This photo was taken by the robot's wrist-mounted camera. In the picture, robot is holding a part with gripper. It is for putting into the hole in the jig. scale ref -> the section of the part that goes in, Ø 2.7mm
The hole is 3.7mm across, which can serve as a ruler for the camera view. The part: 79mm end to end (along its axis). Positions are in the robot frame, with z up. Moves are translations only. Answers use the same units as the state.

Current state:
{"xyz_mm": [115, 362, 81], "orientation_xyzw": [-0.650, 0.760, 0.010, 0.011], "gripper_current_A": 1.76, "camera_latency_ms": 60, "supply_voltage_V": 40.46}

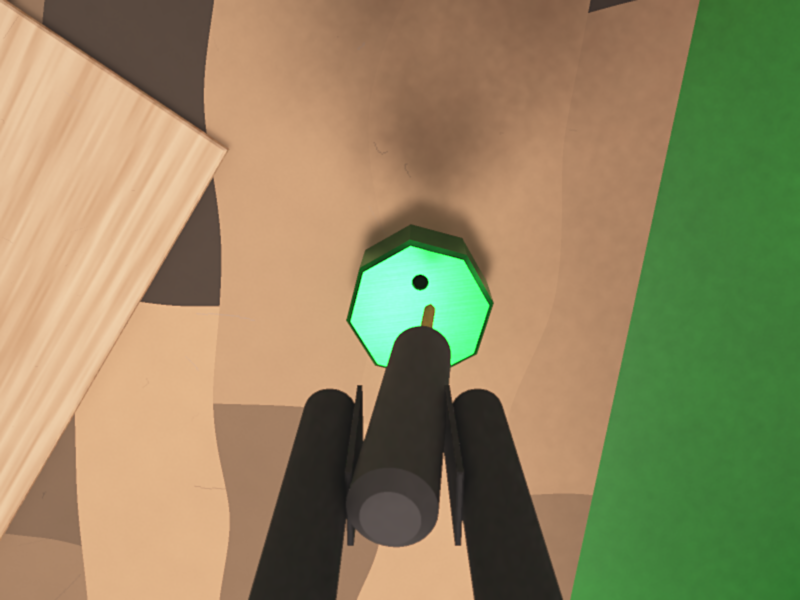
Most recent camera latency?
60 ms
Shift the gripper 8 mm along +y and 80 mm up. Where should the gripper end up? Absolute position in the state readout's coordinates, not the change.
[115, 370, 161]
